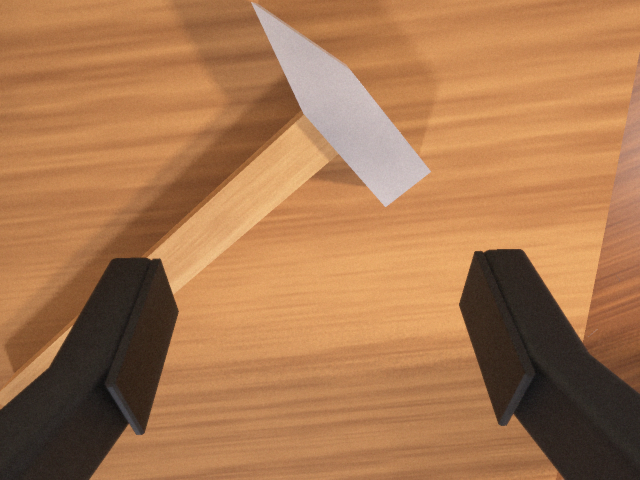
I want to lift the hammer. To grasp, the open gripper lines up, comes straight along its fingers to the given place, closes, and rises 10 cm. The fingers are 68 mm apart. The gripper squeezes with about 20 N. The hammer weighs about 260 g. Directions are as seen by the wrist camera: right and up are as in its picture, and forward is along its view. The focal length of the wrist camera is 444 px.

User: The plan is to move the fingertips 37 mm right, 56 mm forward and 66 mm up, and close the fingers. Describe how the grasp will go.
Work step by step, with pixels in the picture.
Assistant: Open fingertips: (327, 85) and (517, 81)
Their height above the table: 11 mm
Way in: a finger hits the hammer at (317, 124).
Answer: A finger hits the hammer on the way in.

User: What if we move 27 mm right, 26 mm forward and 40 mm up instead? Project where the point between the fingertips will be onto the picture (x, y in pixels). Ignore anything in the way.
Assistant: (412, 135)

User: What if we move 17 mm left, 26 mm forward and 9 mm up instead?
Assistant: (259, 241)
